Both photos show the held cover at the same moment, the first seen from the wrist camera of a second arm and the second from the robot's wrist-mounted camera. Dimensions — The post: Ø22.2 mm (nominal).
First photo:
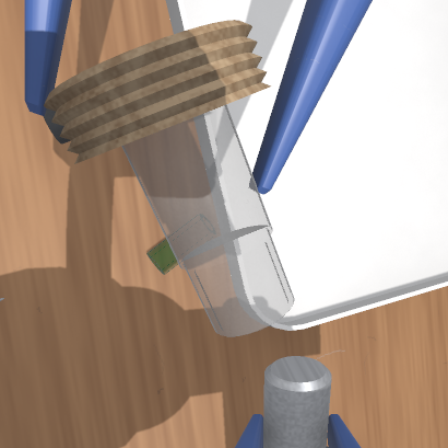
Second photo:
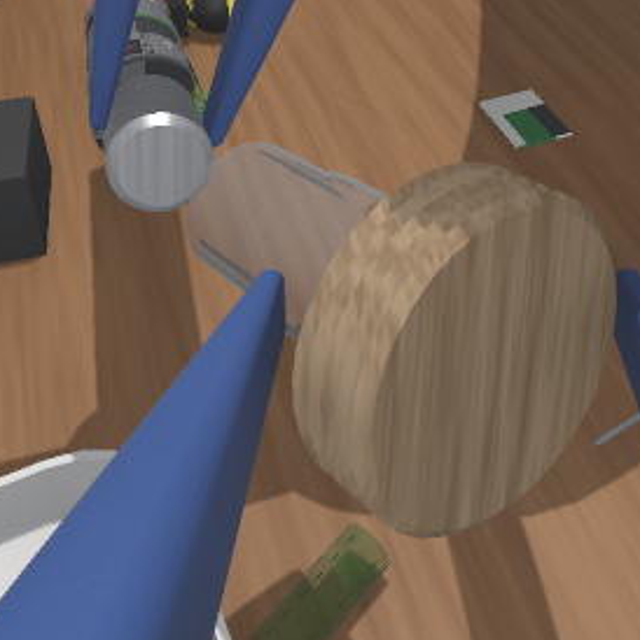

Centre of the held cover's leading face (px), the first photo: (254, 312)
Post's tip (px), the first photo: (298, 368)
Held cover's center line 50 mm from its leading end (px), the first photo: (185, 151)
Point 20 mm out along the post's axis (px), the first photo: (301, 311)
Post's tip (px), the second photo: (161, 166)
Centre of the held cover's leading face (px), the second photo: (245, 205)
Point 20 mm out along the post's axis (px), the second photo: (169, 202)
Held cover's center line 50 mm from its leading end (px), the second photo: (409, 308)
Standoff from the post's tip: 19.8 mm
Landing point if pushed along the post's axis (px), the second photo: (231, 170)
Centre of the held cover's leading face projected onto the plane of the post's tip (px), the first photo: (253, 369)
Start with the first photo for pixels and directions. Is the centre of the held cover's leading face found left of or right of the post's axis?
Left
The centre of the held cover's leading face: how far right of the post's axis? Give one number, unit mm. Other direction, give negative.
-14.5
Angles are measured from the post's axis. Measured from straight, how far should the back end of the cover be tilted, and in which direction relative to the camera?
5°, away from the camera
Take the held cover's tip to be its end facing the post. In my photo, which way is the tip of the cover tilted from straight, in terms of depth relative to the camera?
Away from the camera
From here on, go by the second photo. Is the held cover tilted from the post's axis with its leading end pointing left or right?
Left
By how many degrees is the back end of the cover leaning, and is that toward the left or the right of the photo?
21°, toward the right.
